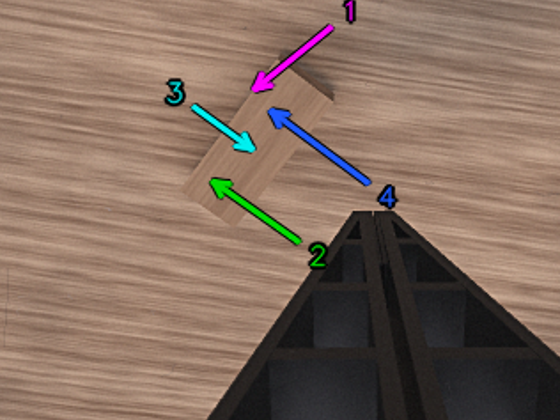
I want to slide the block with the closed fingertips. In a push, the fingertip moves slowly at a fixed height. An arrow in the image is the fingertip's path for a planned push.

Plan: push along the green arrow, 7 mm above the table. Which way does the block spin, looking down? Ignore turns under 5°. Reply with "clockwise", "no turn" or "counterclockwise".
clockwise
